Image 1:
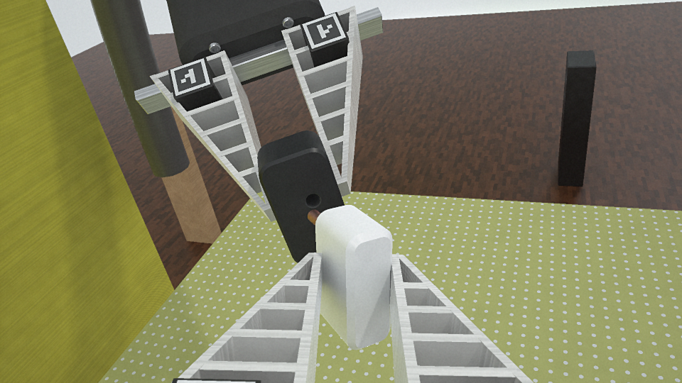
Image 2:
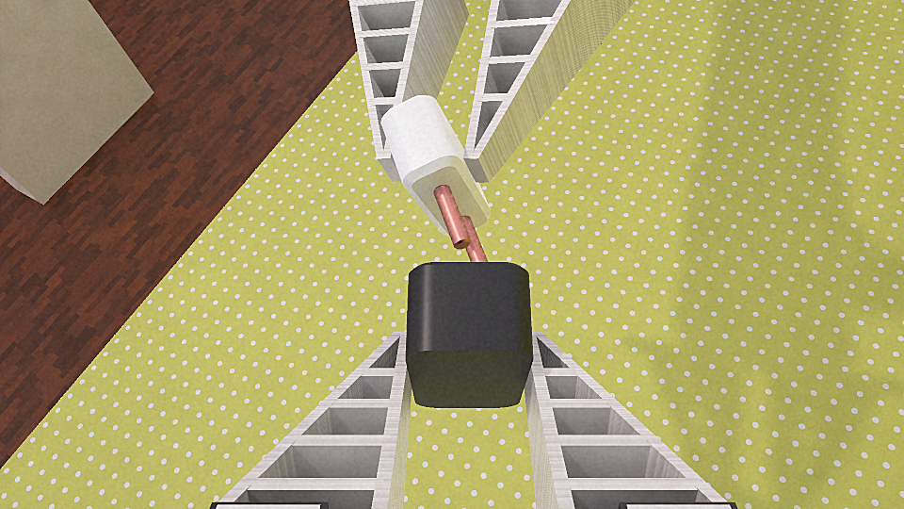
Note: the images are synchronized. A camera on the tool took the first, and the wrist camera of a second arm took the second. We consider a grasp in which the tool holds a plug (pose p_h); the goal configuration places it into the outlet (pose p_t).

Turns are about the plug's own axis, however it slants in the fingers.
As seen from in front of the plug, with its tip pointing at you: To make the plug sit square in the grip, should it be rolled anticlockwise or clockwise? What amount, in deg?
Anticlockwise, 2.1°
